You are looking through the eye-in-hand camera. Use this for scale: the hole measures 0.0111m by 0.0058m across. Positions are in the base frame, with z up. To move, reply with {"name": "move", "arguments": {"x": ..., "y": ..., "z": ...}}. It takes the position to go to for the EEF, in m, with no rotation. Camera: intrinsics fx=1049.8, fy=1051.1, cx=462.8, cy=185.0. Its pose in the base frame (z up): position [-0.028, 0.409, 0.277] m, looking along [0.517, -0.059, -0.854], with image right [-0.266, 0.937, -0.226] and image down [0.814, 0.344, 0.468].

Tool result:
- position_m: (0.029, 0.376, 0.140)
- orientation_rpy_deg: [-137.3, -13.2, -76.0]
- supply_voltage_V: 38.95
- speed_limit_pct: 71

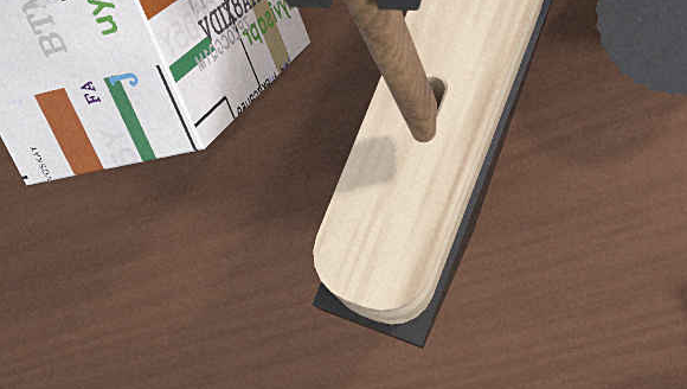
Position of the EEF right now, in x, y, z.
(0.029, 0.376, 0.140)

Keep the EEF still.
{"name": "move", "arguments": {"x": 0.029, "y": 0.376, "z": 0.140}}

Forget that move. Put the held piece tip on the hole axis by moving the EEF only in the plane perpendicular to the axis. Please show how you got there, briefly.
Now at (0.029, 0.376, 0.140)
Move by (-0.007, -0.003, -0.006)
x: 0.029 - 0.007 = 0.022
y: 0.376 - 0.003 = 0.373
z: 0.140 - 0.006 = 0.134
Answer: {"name": "move", "arguments": {"x": 0.022, "y": 0.373, "z": 0.134}}
